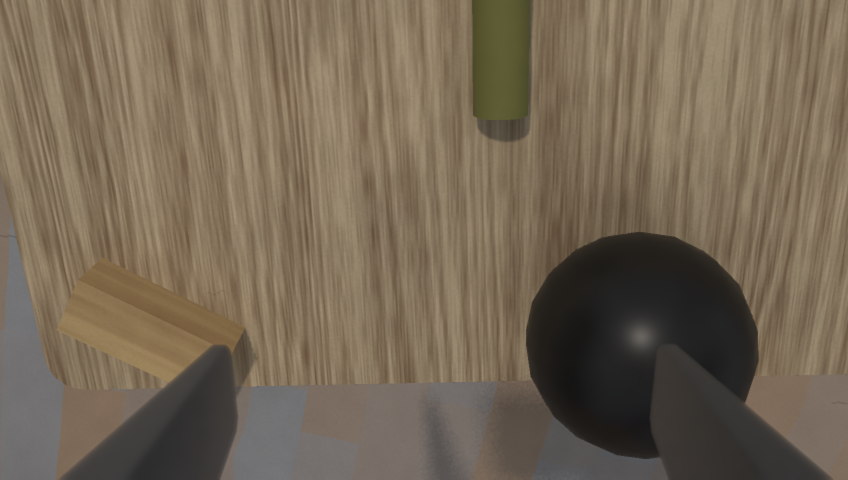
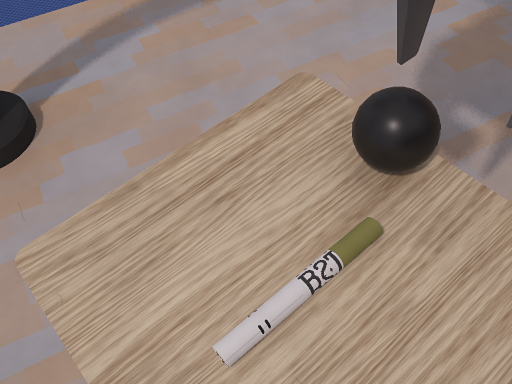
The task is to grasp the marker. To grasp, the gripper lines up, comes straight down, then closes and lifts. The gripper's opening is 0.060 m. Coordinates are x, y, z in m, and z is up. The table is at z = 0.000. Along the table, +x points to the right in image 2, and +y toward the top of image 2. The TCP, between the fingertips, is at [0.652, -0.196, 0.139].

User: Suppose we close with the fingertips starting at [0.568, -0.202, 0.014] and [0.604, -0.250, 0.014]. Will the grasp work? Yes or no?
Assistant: No
